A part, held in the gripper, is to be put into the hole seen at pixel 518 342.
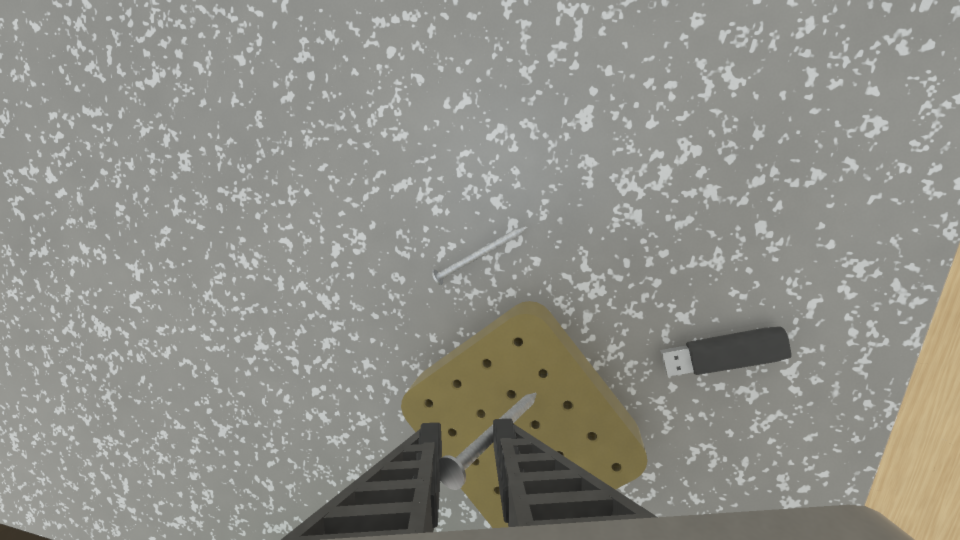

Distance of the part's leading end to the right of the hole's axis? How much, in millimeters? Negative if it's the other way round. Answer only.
+11.2
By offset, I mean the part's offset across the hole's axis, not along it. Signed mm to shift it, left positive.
11.2 mm
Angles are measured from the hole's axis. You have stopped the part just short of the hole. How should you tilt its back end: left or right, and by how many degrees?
Right, 20°
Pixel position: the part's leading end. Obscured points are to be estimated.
(535, 393)
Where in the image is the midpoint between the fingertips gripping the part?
(467, 434)
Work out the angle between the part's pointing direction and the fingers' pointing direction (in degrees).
34 deg
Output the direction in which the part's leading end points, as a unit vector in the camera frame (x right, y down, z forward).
[0.52, -0.14, 0.84]
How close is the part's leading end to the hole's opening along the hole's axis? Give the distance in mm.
46.6 mm
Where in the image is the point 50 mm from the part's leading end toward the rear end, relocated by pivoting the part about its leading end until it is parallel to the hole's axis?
(522, 489)
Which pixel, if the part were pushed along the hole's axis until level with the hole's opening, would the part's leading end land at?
(542, 345)
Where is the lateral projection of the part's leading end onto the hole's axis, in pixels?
(504, 388)
